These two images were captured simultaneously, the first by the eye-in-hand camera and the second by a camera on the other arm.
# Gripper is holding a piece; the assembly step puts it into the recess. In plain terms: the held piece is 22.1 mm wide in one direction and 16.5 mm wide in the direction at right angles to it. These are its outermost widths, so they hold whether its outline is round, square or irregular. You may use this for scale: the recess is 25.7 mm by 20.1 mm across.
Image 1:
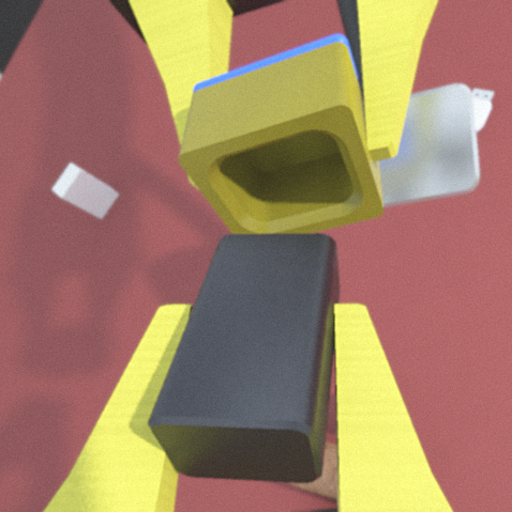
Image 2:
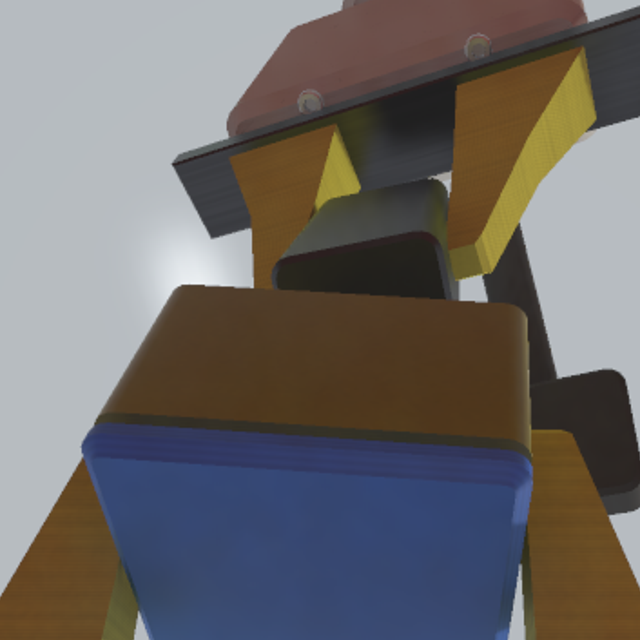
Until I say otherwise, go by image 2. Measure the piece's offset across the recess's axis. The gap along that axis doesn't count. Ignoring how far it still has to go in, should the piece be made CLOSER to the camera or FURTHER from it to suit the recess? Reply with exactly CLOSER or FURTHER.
FURTHER

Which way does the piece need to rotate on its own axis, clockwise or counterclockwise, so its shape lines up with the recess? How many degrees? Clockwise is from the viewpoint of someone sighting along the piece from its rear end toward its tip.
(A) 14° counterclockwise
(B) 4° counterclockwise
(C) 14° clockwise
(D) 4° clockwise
A

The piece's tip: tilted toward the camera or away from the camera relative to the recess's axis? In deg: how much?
Toward, 14°

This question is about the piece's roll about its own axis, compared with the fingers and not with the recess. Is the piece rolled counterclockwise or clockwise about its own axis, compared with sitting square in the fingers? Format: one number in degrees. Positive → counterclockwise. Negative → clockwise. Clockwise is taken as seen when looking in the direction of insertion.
5
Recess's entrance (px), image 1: (287, 188)
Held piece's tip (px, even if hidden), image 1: (281, 266)
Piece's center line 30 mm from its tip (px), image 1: (251, 396)
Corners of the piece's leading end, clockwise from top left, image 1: (220, 235), (332, 234), (337, 295), (238, 294)
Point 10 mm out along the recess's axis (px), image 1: (286, 223)
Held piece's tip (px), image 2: (365, 309)
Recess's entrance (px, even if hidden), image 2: (352, 413)
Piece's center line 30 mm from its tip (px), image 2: (385, 251)
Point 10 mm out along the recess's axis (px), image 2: (364, 361)
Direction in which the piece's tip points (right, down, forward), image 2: [-0.04, 0.48, -0.87]
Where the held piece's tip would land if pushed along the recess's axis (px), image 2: (342, 405)
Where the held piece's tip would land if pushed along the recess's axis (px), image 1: (284, 193)

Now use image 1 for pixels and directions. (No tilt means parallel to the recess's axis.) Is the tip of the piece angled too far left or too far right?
Too far right

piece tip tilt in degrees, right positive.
7
